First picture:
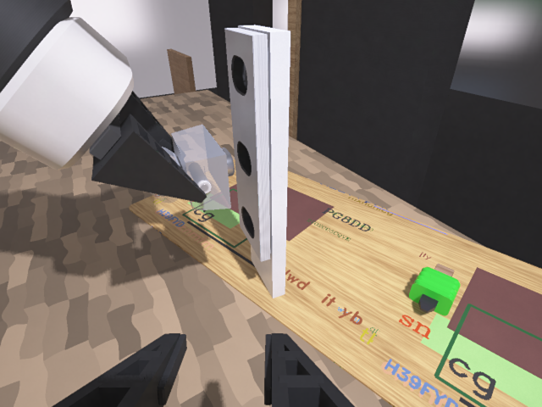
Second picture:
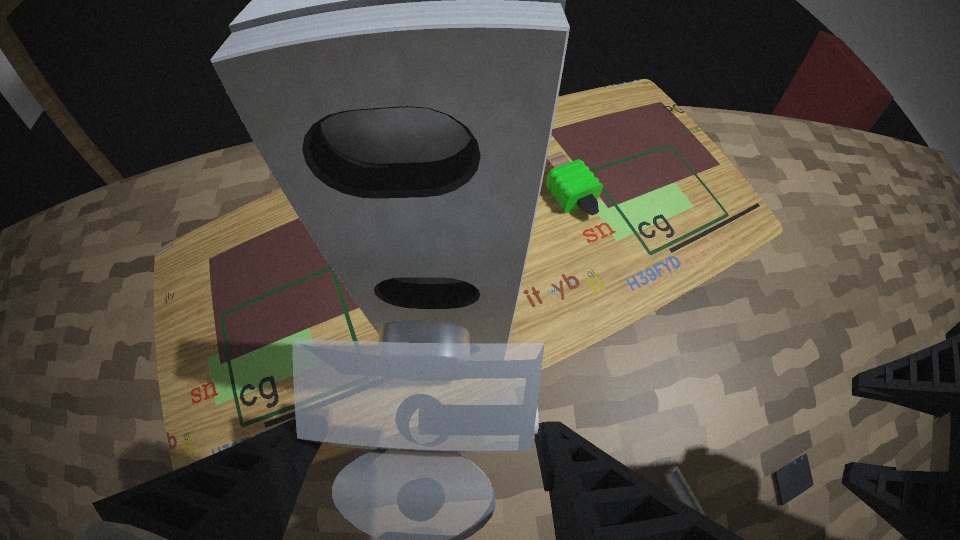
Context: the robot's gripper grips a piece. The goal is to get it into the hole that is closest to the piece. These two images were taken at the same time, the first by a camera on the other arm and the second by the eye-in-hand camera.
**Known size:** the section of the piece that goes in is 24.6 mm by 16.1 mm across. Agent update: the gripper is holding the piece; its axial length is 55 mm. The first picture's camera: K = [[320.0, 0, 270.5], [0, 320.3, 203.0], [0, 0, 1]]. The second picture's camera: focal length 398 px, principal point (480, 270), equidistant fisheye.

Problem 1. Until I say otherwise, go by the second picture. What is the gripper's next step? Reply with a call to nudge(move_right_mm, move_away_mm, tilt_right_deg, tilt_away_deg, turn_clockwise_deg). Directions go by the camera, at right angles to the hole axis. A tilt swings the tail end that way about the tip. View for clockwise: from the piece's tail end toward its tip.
nudge(0.0, 0.0, 0, 0, 0)

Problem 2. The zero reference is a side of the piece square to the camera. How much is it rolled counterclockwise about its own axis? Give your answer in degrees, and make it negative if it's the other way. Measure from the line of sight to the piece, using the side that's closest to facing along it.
8

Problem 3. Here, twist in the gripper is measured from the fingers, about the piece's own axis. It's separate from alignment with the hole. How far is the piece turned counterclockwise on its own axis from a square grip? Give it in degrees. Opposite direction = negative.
0
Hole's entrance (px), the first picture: (243, 158)
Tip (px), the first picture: (229, 161)
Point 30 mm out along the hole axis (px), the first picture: (201, 166)
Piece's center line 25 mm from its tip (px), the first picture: (192, 168)
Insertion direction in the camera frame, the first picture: [0.92, -0.22, 0.33]
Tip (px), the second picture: (424, 330)
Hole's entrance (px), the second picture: (426, 294)
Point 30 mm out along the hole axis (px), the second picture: (421, 401)
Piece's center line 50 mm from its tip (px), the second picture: (418, 520)
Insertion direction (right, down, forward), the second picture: [0.00, -0.89, 0.46]
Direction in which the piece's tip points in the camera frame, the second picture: [0.00, -0.89, 0.46]
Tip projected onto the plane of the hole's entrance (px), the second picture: (426, 294)
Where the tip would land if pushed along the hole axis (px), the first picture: (243, 158)
